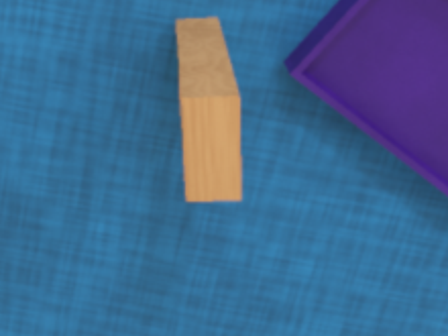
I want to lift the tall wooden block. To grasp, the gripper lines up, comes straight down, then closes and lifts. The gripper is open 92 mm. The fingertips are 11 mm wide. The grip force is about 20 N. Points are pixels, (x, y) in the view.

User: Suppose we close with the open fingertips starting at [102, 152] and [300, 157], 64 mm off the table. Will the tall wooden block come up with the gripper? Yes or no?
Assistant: Yes
